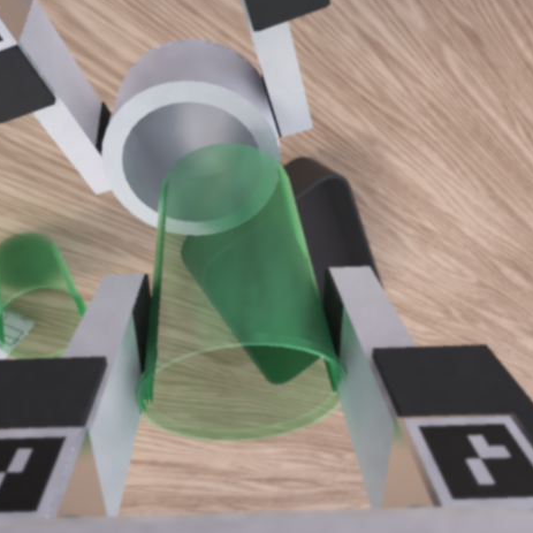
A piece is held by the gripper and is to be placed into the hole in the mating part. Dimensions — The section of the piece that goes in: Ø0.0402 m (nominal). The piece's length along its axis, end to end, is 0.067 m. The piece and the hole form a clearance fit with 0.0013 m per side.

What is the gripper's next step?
Tilt the piece's rear end 3 degrees left and 4 degrees closer to the camera, pivoting on its tip. Shift the piece 11 mm left and 6 mm closer to the camera. Then guide it straight in.
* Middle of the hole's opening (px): (192, 168)
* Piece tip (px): (225, 198)
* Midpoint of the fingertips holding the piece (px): (237, 312)
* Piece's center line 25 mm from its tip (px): (231, 258)
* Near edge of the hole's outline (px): (192, 102)
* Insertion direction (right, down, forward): [-0.02, -0.72, 0.70]
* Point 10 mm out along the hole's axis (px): (190, 187)
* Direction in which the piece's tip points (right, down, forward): [-0.07, -0.77, 0.64]
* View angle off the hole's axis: 33 degrees
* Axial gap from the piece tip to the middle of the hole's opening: 7 mm
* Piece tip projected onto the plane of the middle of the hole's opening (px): (225, 185)
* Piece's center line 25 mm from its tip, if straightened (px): (226, 254)
